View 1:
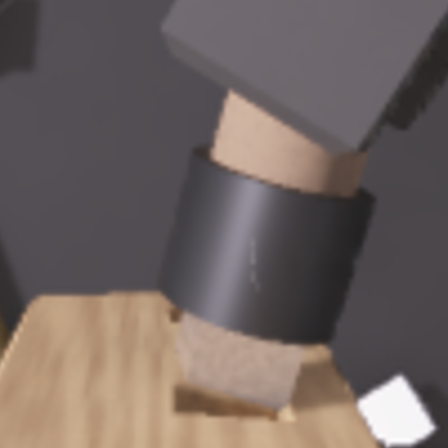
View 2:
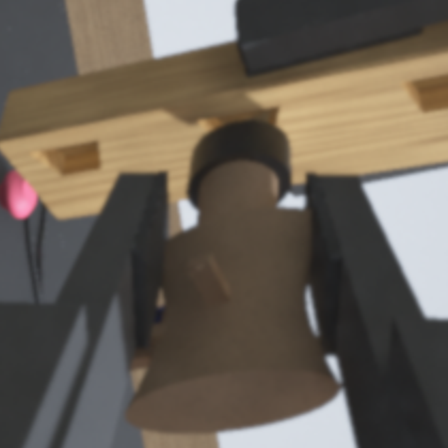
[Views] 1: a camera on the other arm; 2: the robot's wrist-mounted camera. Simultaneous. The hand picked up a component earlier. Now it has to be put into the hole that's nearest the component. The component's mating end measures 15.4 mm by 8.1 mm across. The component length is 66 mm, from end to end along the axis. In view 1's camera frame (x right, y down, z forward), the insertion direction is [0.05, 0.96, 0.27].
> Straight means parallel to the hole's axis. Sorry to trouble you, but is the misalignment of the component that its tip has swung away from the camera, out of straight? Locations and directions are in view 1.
Yes
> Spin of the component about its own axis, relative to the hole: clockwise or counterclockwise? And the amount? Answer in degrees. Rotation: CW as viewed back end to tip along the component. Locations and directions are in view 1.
Counterclockwise, 6°
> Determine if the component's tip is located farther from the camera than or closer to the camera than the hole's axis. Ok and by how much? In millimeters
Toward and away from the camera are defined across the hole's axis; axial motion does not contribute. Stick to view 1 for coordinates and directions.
Farther, 0.7 mm
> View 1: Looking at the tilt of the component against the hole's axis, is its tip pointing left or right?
Left
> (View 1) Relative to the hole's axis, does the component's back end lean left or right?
Right
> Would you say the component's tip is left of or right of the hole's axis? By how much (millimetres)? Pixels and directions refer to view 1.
Left, 0.4 mm
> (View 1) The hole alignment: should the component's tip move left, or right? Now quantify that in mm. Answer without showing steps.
Right, 0.4 mm
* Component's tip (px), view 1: (224, 375)
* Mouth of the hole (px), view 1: (229, 397)
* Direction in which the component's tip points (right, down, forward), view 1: [-0.22, 0.92, 0.34]
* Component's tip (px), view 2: (240, 137)
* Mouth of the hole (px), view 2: (243, 129)
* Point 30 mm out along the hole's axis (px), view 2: (242, 249)
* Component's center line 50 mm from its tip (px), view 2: (231, 313)
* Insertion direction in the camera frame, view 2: [0.09, -0.80, 0.59]
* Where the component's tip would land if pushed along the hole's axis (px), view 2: (240, 130)
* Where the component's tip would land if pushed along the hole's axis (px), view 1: (224, 395)
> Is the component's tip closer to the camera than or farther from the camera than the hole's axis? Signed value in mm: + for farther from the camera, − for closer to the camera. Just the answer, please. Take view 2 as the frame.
+0.6
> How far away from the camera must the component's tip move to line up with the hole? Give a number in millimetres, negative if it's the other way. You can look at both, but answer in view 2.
-0.6
